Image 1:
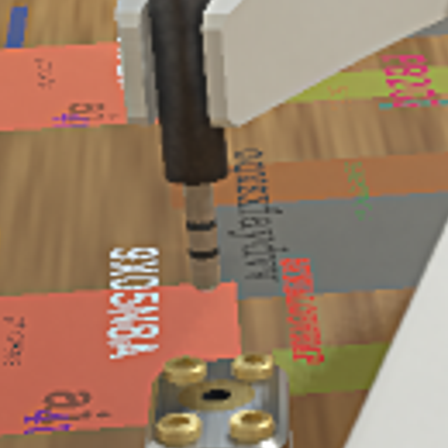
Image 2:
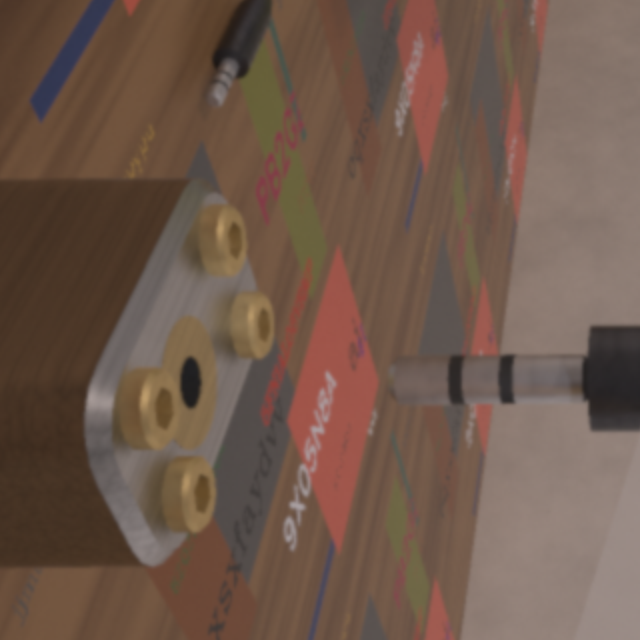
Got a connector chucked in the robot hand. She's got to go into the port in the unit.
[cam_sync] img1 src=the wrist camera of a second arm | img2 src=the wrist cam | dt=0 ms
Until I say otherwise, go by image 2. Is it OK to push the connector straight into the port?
Yes. It's lined up and straight, so push it straight in.
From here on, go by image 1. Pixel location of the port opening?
(216, 395)
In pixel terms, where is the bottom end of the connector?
(206, 287)
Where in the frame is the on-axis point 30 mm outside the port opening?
(195, 158)
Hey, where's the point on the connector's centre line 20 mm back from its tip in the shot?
(192, 124)
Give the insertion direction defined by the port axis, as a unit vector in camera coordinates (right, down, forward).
[0.02, 0.86, 0.51]
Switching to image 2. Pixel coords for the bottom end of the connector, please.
(392, 380)
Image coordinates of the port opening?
(190, 382)
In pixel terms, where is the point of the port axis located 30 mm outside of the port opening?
(618, 378)
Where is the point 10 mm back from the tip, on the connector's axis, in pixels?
(535, 379)
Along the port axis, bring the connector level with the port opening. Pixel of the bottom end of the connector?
(190, 382)
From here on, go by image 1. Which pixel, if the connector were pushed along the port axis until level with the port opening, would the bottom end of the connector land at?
(216, 396)
